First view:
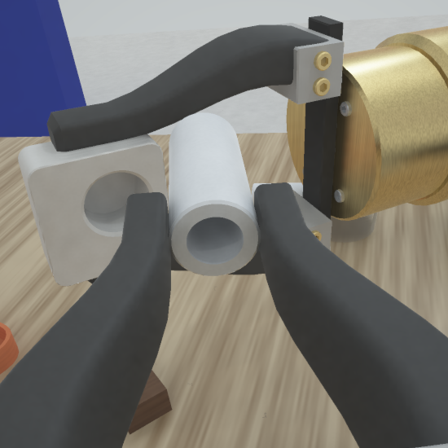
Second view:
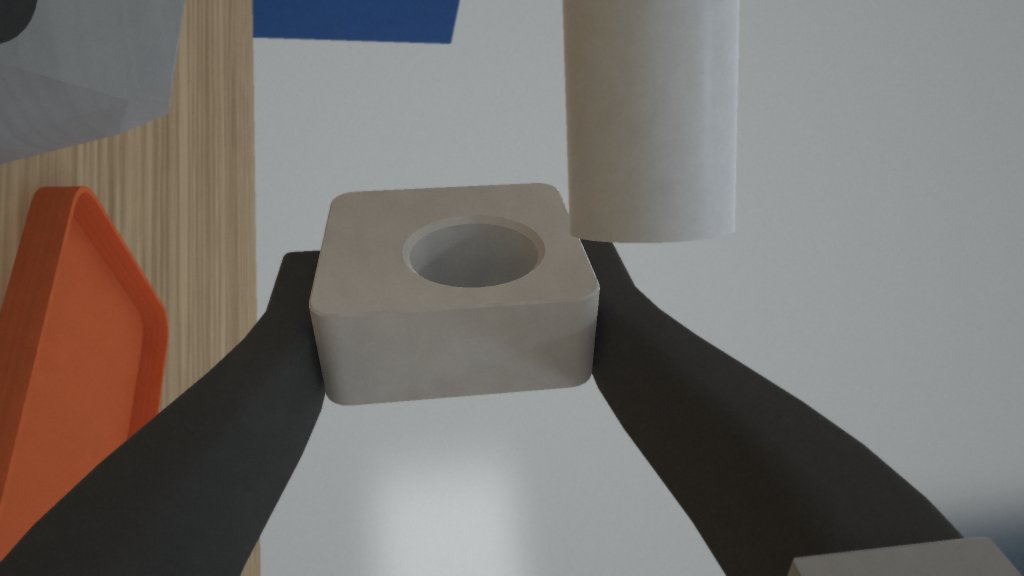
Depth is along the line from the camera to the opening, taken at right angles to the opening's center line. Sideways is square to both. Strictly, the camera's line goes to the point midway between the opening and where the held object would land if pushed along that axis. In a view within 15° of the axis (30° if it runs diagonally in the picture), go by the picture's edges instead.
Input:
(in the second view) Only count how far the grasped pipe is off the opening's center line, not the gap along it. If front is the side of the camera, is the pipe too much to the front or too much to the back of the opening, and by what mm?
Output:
Too much to the front, 18.3 mm.
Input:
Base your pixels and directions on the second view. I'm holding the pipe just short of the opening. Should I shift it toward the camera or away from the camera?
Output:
I should shift it away from the camera.
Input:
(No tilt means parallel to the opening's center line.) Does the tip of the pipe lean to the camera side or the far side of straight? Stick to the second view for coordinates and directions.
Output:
It leans to the camera side, by 21.0°.
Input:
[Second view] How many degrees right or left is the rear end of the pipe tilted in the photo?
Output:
4.6° left.
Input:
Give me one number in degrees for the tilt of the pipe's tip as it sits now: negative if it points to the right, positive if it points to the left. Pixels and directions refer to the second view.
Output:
-4.6°
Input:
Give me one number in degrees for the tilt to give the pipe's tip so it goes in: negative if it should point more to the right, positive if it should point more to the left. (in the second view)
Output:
+4.6°
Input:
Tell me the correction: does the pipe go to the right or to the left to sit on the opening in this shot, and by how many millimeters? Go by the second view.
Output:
To the left, 23.1 millimeters
